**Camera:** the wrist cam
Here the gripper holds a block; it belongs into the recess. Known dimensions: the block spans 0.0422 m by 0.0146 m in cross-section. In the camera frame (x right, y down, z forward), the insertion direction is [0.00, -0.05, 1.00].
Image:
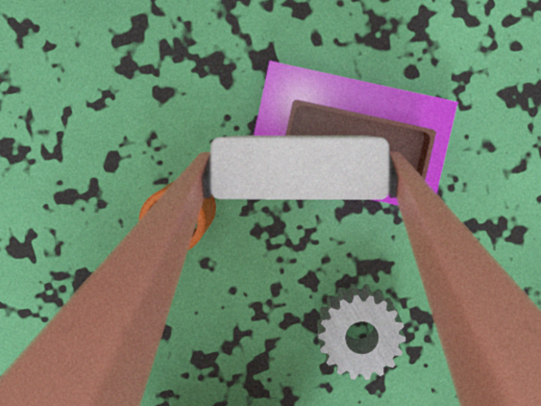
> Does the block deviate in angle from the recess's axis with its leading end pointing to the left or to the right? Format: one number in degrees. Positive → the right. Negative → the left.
1
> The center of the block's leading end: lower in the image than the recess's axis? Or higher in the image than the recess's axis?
Lower
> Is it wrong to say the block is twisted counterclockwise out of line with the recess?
No
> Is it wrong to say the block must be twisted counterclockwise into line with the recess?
Yes
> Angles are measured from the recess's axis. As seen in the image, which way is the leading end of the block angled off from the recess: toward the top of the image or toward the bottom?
bottom
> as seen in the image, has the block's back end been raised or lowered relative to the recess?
it's been raised.
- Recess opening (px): (358, 142)
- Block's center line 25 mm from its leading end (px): (299, 167)
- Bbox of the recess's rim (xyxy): [286, 103, 431, 181]
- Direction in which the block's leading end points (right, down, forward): [0.02, 0.00, 1.00]
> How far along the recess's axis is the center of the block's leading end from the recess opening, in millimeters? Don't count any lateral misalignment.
Hard to tell when looking along the axis: about 3 to 19 mm. A look from the side would settle it.
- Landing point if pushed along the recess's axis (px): (301, 157)
